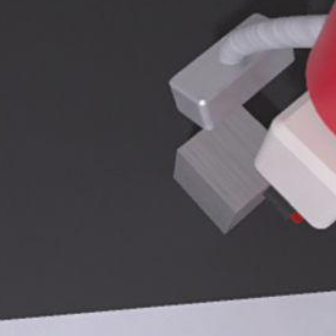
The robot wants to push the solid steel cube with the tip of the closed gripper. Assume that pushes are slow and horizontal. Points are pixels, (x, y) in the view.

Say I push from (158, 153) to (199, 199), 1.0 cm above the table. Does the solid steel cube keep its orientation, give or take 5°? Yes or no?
No
